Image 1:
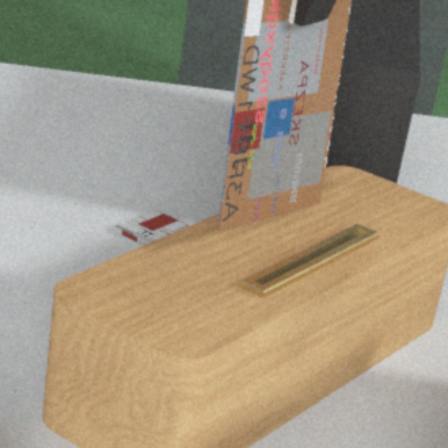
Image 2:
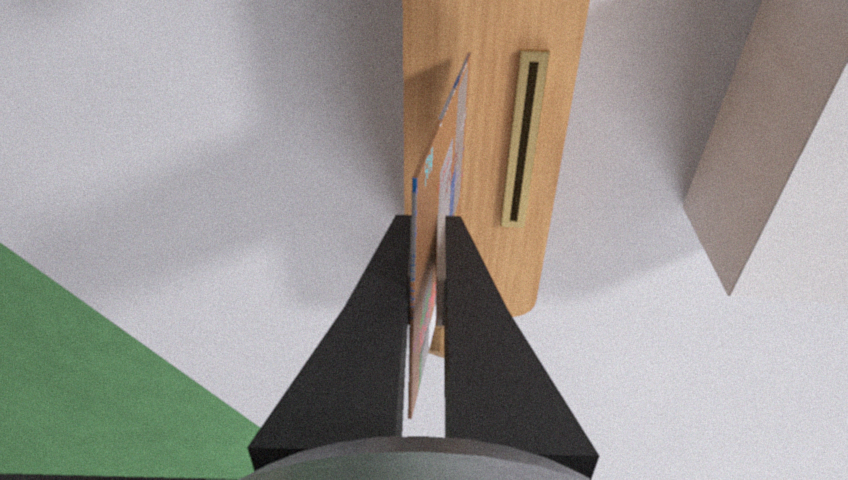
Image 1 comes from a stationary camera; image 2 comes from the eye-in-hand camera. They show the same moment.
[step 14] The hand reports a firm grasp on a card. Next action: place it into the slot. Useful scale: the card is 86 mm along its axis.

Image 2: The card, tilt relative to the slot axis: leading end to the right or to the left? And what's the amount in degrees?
5° right
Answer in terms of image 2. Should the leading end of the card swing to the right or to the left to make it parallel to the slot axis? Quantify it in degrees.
5° left
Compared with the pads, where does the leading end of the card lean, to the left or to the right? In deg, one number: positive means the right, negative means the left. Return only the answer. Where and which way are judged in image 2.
9
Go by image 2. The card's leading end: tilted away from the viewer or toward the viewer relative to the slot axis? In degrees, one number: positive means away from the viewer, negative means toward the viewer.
8
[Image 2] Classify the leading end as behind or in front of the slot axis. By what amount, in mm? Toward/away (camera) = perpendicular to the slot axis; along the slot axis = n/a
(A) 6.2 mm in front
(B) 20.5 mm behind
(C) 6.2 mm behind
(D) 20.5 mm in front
A
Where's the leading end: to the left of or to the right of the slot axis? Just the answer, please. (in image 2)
Left
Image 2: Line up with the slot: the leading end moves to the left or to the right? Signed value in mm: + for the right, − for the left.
17.9
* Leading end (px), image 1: [270, 216]
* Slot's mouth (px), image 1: [313, 255]
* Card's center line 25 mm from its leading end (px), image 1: [282, 133]
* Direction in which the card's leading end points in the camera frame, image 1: [-0.10, 0.93, 0.34]
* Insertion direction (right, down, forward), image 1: [-0.11, 0.87, 0.49]
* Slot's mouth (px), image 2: [522, 149]
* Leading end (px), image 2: [463, 142]
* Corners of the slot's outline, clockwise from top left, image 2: [529, 61], [539, 61], [517, 221], [509, 221]
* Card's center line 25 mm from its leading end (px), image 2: [453, 176]
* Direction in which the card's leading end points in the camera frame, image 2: [0.17, -0.50, 0.85]
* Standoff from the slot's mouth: 4.3 mm
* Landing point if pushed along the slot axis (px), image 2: [463, 136]
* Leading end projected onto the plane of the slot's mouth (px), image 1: [268, 229]
